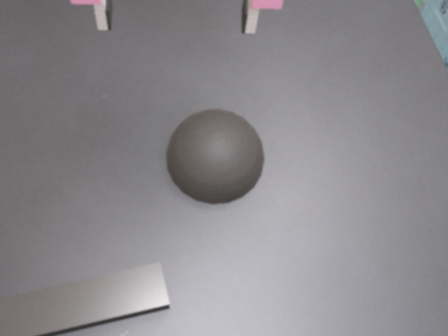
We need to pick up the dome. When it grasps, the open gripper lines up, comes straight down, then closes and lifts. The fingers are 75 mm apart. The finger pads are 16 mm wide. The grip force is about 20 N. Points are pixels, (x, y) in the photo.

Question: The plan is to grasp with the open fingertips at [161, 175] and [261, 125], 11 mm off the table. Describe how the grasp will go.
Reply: It's held firmly, and lifts cleanly.
